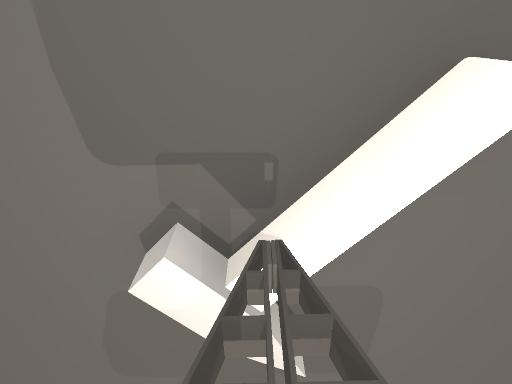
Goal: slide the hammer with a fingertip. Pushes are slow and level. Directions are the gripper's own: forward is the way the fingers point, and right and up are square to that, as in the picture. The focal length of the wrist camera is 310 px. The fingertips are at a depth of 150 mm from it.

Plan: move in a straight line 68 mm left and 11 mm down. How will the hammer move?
It slides, and turns counterclockwise by about 25° (seen from above).

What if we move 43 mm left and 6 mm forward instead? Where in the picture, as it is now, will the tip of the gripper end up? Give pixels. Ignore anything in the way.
(183, 248)

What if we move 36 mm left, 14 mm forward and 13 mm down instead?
(202, 258)

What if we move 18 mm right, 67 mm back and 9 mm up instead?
(347, 381)

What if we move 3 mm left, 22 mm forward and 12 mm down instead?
(263, 245)

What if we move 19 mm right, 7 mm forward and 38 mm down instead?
(303, 298)
